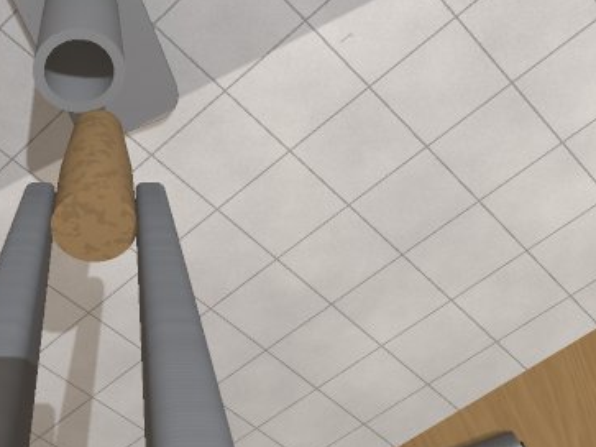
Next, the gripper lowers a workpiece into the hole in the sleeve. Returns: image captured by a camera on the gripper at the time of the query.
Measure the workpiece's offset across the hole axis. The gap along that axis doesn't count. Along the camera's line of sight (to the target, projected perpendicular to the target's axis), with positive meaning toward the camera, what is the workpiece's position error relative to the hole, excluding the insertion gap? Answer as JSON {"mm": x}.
{"mm": -15.5}
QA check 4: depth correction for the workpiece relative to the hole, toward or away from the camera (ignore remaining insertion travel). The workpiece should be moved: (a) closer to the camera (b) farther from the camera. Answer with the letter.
a
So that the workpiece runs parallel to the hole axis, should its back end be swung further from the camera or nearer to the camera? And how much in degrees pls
Further, 1.8 degrees
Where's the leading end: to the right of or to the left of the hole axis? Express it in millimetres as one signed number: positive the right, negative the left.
+4.4
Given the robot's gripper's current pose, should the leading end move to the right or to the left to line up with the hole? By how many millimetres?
Left, 4.4 mm
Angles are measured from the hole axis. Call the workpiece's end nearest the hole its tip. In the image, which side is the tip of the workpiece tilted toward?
Right
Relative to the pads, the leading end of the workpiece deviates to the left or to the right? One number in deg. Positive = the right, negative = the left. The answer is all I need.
-0.1
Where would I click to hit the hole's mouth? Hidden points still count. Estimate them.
(79, 71)
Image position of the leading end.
(97, 131)
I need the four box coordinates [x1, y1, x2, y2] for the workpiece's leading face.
[73, 109, 122, 152]
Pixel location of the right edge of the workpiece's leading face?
(122, 131)
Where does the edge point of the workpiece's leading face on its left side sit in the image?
(73, 130)
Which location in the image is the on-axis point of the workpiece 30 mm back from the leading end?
(95, 203)
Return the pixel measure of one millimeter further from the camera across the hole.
4.0
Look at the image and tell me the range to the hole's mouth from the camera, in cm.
15.2 cm
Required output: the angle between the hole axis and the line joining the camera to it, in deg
25.1 degrees
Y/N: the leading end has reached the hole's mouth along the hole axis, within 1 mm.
Yes
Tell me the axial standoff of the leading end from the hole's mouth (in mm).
0.4 mm
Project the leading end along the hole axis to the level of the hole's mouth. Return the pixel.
(97, 130)
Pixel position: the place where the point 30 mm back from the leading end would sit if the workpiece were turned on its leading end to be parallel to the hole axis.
(99, 207)
